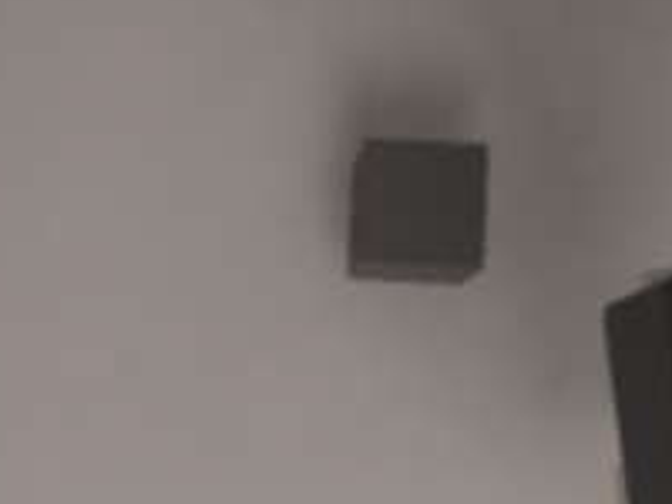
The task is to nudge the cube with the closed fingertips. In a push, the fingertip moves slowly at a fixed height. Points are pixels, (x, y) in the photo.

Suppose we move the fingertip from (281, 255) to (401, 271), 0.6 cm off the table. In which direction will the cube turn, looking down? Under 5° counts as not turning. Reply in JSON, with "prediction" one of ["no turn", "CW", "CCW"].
{"prediction": "CCW"}
